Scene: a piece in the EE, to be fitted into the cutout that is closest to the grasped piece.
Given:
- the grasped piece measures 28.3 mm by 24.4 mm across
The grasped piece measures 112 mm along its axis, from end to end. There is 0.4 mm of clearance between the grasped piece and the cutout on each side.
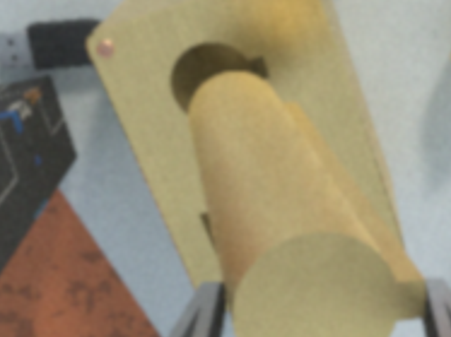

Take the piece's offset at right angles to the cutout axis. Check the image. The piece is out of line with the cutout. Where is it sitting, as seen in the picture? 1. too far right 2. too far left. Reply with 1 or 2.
1

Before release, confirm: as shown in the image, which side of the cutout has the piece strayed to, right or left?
Right

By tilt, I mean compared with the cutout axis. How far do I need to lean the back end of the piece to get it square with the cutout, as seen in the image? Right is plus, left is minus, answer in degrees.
-8.8°

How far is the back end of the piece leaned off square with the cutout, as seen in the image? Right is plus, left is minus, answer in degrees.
8.8°

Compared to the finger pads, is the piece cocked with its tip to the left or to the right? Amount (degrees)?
10.9° left

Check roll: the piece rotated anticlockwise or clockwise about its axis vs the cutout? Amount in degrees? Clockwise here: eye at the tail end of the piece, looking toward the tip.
17.8° clockwise

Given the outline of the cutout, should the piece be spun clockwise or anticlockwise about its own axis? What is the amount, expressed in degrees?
17.8° anticlockwise

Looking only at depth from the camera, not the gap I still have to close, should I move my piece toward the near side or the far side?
Toward the far side.

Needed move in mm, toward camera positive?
-3 mm

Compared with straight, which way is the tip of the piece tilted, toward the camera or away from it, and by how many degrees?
Away from the camera, 7.9°
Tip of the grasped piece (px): [235, 117]
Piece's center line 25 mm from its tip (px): [246, 144]
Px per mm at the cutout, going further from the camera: 3.3
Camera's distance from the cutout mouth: 26.5 cm
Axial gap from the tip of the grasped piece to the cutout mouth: 31 mm
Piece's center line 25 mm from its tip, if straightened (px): [226, 153]
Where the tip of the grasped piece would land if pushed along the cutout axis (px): [244, 83]
